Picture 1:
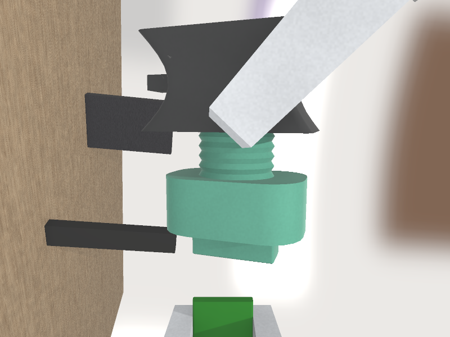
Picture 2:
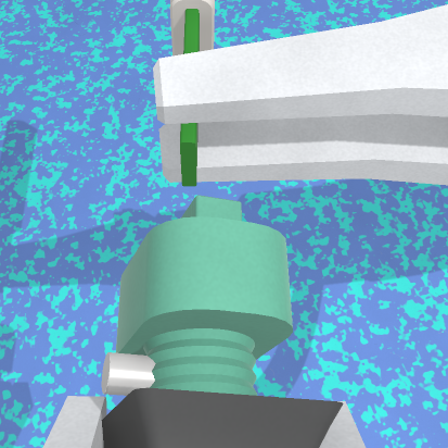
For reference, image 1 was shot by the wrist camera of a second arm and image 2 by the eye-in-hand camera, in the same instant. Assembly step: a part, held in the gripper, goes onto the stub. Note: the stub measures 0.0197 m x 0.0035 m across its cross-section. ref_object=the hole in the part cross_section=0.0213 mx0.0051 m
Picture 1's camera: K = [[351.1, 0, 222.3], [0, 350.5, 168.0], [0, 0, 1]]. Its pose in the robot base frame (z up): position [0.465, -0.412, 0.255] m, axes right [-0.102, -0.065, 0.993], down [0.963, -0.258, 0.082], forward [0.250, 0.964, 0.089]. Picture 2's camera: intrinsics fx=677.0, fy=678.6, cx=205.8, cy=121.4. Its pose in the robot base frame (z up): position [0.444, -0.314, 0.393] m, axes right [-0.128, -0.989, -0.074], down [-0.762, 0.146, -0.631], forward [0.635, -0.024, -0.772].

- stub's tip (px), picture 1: x=222, y=299
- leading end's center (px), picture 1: x=235, y=253
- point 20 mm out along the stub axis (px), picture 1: x=222, y=240
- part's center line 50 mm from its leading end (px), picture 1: x=236, y=91
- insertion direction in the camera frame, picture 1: [0.00, 0.99, 0.11]
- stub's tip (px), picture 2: x=188, y=165
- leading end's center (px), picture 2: x=199, y=224
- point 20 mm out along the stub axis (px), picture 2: x=186, y=248
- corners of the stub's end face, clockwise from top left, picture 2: x=179, y=142, x=195, y=142, x=196, y=186, x=182, y=186
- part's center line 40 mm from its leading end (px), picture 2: x=199, y=433
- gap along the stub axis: 16.5 mm
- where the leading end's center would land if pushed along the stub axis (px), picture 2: x=200, y=156
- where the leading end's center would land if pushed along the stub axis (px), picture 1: x=235, y=303
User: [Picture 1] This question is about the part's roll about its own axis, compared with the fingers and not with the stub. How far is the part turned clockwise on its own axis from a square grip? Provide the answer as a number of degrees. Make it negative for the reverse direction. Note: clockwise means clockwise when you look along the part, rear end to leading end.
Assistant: 18.4
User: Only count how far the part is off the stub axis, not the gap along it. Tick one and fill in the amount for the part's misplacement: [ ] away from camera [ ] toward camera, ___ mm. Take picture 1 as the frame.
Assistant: Toward camera, 2.6 mm
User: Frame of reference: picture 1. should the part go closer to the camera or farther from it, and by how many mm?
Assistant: farther from the camera, 2.6 mm
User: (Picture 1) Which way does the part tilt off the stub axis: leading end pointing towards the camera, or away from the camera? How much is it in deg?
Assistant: away, 1.0 degrees
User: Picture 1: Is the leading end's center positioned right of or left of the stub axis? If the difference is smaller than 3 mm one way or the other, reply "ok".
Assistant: right
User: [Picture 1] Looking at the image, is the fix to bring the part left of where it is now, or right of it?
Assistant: The fix is to bring it left.
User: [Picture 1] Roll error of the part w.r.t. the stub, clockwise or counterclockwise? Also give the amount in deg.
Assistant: clockwise, 18.4 degrees
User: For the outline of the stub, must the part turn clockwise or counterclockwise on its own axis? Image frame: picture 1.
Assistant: counterclockwise
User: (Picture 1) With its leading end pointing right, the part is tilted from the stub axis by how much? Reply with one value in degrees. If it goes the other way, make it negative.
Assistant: -0.2
